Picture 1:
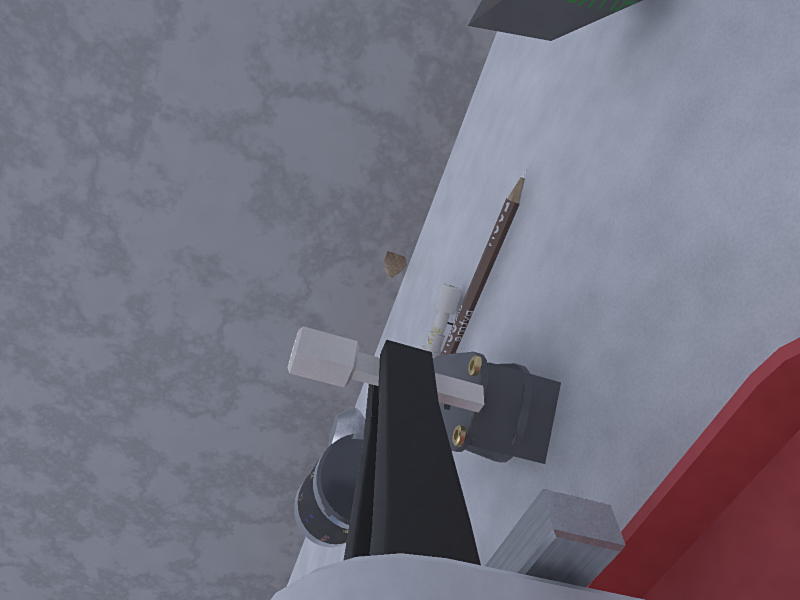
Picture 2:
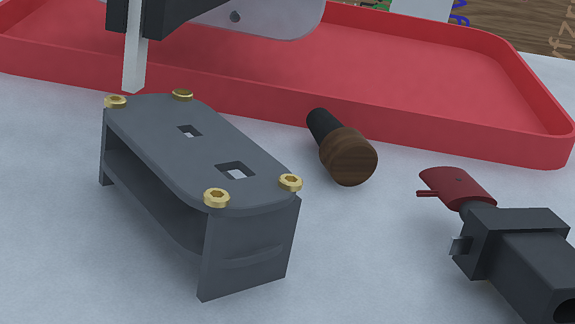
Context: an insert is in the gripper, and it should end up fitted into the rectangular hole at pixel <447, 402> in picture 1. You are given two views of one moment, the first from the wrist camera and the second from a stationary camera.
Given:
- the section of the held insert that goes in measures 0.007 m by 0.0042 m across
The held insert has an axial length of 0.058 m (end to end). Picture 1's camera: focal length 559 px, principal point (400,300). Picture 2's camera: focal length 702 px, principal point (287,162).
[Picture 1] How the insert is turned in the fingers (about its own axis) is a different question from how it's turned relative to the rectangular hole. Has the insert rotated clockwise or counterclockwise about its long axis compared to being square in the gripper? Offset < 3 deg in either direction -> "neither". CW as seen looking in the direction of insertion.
Clockwise
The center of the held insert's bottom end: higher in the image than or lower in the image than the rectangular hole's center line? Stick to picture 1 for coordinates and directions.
Higher
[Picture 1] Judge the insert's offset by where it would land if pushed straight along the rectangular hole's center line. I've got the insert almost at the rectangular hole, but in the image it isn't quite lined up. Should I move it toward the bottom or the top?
bottom
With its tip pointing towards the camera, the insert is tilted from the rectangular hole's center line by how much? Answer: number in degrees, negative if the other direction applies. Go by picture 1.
0
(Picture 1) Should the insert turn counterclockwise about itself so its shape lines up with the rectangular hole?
Yes
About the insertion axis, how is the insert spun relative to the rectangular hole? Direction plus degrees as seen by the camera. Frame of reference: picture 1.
CW 53°
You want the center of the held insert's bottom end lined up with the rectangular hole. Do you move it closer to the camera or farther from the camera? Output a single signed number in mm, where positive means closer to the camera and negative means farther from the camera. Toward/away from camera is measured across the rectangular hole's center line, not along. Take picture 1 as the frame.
-31.0
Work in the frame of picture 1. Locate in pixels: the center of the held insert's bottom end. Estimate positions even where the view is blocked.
(480,399)
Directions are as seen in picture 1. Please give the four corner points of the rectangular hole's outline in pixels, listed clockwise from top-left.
(446,396), (452,396), (449,410), (443,408)
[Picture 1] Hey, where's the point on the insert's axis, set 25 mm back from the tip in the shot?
(403,378)
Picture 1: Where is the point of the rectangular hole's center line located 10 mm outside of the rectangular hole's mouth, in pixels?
(421,395)
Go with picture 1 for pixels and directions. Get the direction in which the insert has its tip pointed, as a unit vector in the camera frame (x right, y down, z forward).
[0.94, 0.28, 0.18]
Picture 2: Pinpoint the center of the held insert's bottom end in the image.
(132,88)
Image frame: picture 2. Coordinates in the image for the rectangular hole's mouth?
(189,130)
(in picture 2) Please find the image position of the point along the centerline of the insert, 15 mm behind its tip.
(136,43)
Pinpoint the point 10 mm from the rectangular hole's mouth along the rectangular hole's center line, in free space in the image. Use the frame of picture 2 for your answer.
(193,98)
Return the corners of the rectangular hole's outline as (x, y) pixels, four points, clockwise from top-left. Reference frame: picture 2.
(176,126), (190,124), (203,135), (188,137)
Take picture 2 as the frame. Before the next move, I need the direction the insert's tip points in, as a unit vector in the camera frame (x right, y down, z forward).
[-0.18, 0.88, 0.45]
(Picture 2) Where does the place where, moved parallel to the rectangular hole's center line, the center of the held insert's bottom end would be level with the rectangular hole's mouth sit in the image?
(132,89)
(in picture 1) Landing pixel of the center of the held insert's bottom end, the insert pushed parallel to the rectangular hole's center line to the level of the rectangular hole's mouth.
(481,399)
